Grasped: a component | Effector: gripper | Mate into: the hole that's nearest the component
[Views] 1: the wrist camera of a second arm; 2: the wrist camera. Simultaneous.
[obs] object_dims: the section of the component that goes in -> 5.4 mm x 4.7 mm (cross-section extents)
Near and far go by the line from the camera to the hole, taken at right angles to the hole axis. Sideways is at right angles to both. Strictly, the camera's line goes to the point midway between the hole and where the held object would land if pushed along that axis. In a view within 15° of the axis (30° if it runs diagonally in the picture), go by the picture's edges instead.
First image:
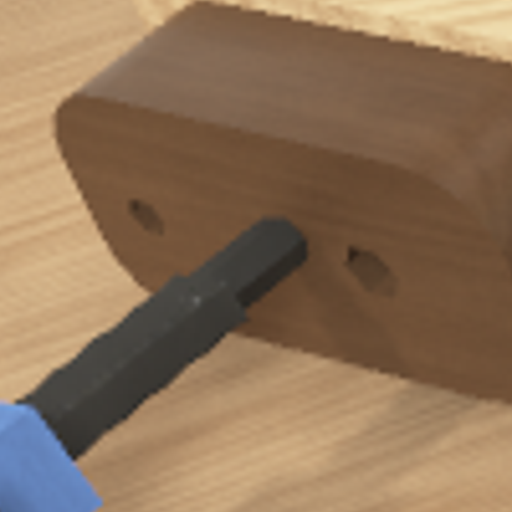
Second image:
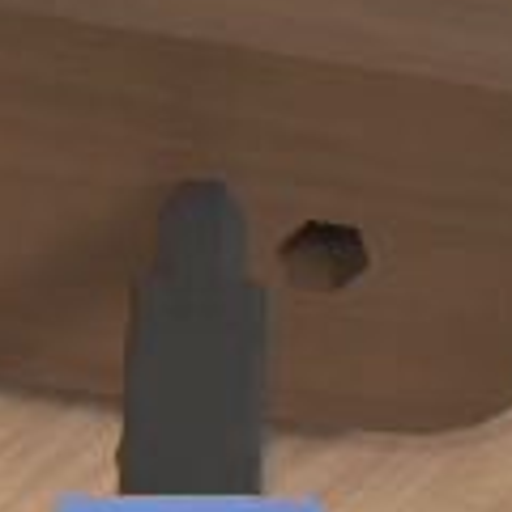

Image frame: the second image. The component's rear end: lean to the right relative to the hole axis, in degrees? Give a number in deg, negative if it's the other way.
-5

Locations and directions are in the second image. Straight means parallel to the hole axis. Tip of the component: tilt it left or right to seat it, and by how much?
Left by 5°

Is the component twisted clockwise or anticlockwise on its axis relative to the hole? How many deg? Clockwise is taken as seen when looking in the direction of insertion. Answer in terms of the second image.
14° anticlockwise

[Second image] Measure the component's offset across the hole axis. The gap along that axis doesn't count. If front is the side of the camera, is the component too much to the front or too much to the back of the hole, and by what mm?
Too much to the front, 5 mm.

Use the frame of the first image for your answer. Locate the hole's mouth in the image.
[372, 273]

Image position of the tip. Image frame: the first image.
[289, 235]

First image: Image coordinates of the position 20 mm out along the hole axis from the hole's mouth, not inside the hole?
[225, 412]

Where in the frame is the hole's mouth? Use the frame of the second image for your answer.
[321, 257]

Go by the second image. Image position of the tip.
[201, 207]

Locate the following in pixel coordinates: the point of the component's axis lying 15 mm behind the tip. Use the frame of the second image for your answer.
[193, 370]

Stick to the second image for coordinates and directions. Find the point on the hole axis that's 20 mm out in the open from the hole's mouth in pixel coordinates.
[353, 480]

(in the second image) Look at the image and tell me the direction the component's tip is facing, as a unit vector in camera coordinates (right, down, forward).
[0.04, -0.74, 0.67]

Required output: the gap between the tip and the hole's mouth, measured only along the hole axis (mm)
0

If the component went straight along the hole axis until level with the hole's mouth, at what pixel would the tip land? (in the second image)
[200, 204]

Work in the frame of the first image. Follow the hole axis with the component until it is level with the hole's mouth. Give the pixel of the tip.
[291, 233]

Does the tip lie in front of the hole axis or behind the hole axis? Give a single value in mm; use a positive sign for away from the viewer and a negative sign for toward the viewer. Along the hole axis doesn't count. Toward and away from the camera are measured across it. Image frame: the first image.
5

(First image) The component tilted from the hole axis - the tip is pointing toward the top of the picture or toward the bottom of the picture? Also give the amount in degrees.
3° down

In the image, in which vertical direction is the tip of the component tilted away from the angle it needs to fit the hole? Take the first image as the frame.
Down
